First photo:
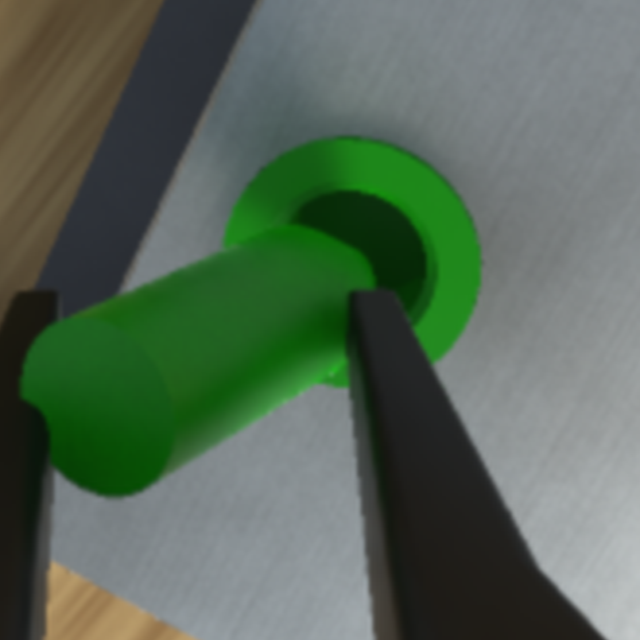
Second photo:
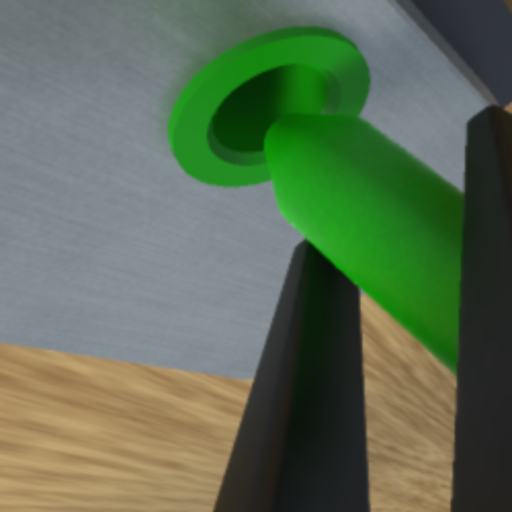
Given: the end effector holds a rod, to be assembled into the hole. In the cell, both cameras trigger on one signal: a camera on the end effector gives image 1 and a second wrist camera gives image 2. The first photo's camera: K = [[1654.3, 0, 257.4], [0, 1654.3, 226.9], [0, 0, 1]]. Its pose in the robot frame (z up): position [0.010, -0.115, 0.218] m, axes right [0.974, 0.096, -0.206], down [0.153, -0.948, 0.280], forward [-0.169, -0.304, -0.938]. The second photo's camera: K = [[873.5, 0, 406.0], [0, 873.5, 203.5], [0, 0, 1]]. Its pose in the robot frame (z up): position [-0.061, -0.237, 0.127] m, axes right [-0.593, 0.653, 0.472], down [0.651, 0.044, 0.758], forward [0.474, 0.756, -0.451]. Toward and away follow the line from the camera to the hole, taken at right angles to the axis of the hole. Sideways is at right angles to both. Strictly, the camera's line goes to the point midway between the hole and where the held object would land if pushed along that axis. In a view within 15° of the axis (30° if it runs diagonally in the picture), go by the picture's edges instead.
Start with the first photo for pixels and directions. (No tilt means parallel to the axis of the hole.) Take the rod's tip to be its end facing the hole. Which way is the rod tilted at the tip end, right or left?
Right
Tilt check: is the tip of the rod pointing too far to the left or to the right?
right
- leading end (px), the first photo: (343, 278)
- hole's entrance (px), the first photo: (349, 267)
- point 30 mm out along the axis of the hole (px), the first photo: (292, 377)
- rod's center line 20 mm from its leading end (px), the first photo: (235, 334)
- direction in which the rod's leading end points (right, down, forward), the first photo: [0.51, -0.22, 0.83]
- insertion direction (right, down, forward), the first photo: [0.21, -0.28, 0.94]
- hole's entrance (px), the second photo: (275, 116)
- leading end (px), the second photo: (287, 137)
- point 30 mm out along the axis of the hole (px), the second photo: (389, 317)
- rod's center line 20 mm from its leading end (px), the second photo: (390, 223)
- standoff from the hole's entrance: 3 mm
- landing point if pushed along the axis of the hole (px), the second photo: (275, 117)
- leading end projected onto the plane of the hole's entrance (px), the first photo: (349, 267)
